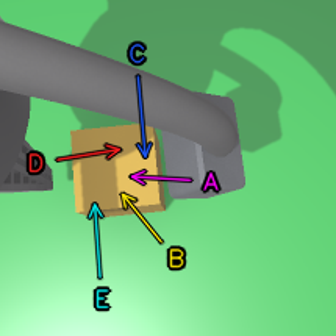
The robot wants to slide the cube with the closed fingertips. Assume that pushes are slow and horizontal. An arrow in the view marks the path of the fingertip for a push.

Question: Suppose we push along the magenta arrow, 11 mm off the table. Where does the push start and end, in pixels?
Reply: From (190, 180) to (132, 176)

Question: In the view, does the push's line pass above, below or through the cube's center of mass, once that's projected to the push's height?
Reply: Through it

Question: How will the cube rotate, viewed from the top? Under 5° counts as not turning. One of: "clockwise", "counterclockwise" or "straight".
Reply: straight
